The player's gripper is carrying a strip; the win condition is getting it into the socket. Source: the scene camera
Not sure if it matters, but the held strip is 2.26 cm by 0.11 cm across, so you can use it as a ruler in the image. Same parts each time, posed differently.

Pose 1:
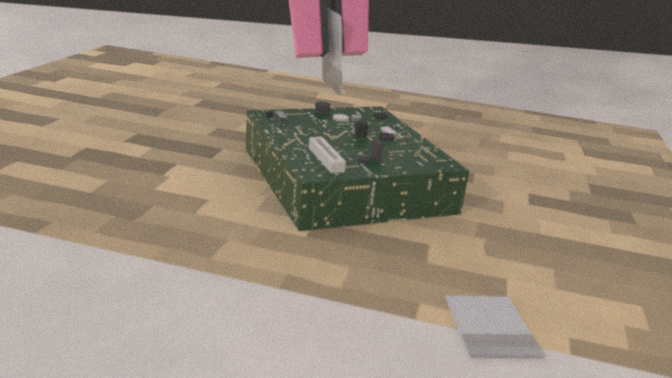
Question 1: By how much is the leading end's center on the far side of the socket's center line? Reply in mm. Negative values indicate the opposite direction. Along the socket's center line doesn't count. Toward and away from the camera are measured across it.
+8.3

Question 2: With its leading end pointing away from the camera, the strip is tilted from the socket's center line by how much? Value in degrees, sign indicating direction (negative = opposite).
+2

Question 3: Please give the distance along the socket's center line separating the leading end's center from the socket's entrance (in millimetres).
23.4

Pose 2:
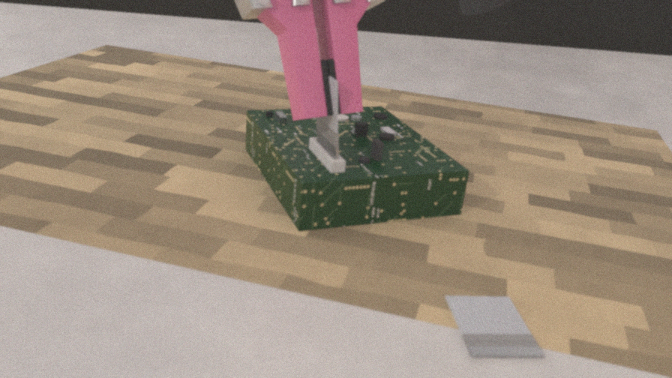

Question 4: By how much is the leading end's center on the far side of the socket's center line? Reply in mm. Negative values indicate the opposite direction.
-0.1

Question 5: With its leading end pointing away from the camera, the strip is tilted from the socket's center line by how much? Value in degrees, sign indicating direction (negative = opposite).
+1

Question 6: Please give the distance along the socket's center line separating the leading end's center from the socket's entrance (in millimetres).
0.5

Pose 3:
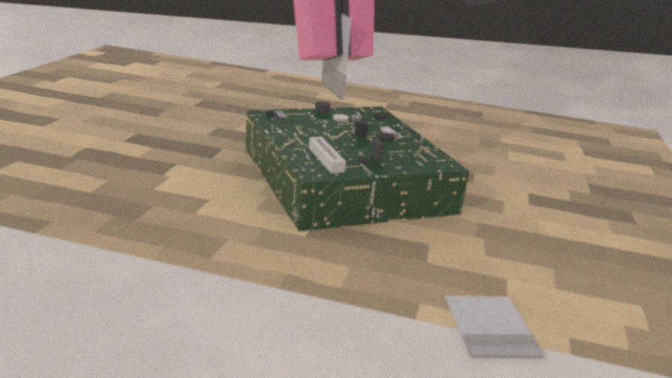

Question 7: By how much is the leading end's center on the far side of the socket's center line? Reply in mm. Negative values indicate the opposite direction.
0.0

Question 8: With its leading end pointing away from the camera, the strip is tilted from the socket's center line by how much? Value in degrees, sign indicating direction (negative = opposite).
0

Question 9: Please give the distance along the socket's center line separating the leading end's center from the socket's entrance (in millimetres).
23.9

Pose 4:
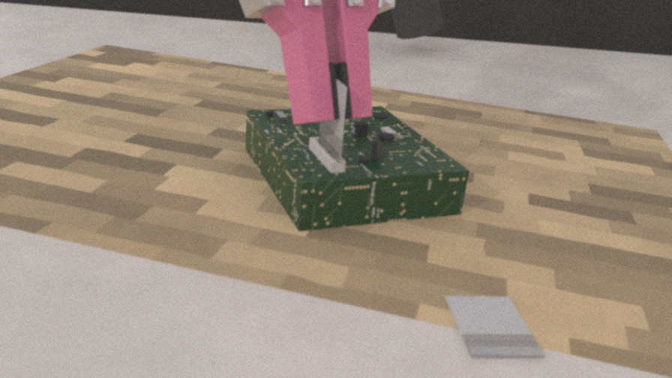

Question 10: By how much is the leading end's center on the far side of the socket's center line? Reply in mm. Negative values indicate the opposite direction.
-4.8

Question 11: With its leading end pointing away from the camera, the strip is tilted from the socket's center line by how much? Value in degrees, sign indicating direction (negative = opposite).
+2

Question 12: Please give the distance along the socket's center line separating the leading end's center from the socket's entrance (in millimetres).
0.5

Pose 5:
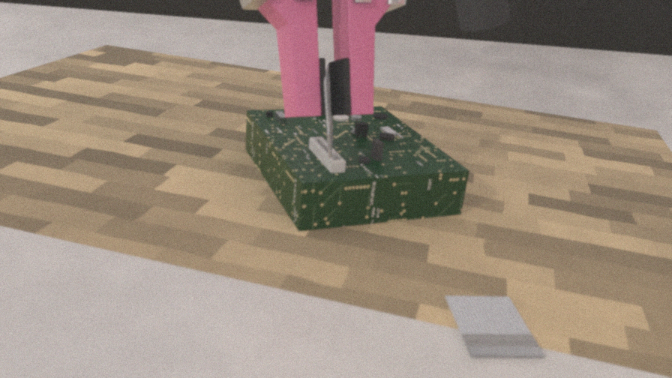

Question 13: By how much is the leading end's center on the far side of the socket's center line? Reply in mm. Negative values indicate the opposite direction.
-3.7

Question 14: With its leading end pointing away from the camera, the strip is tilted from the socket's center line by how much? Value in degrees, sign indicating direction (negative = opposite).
+2

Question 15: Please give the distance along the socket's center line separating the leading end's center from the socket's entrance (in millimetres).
2.1

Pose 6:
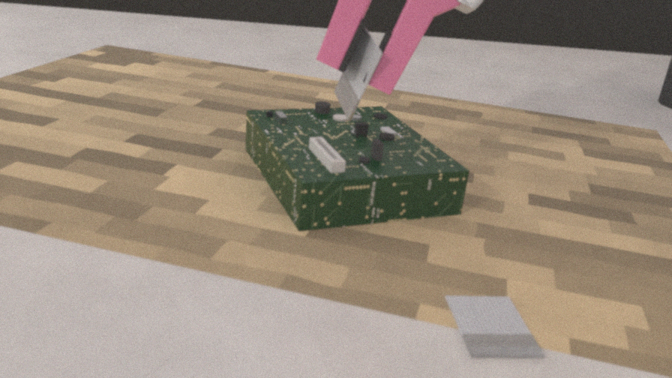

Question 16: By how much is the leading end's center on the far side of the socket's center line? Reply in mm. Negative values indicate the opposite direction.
+6.8

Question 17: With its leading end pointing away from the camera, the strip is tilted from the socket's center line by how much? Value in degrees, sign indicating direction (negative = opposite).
+9

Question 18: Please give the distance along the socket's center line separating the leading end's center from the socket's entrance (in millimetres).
16.5

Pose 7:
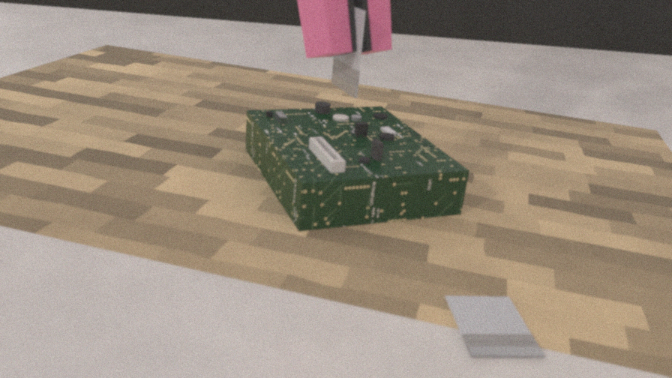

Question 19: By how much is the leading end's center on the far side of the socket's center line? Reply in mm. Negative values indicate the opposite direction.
-11.1

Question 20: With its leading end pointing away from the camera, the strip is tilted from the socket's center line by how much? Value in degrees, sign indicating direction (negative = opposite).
-2

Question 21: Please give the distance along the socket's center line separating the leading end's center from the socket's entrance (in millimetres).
28.2

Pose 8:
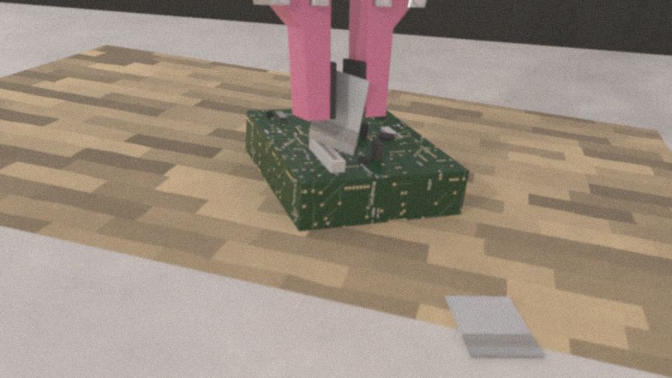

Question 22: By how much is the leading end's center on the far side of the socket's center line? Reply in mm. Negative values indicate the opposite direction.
-1.4

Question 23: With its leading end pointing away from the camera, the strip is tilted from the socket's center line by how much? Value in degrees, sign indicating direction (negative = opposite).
-2

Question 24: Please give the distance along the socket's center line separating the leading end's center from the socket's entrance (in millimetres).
1.5
